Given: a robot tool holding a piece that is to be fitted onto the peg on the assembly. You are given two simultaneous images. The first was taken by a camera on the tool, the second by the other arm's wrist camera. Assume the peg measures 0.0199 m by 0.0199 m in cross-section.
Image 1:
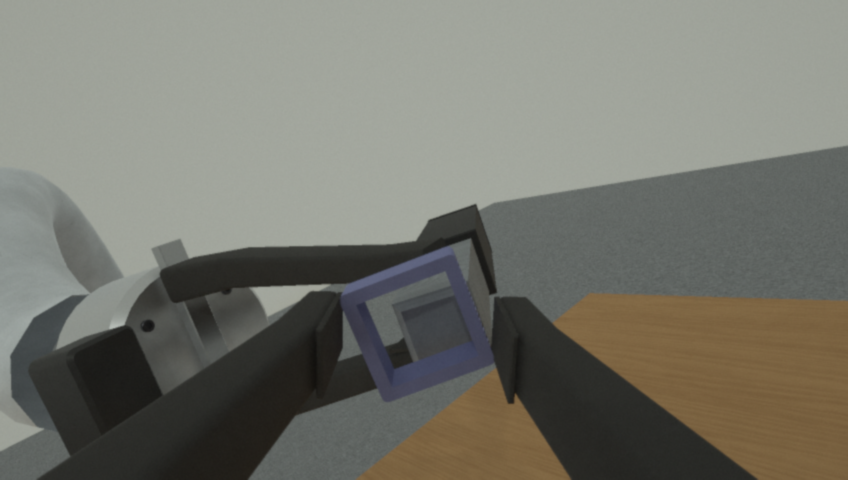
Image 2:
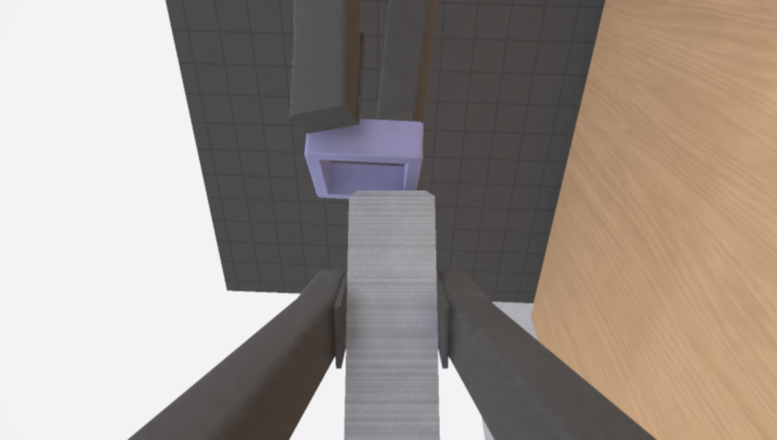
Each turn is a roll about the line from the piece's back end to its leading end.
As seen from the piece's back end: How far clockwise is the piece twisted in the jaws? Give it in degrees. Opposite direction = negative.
-23.2
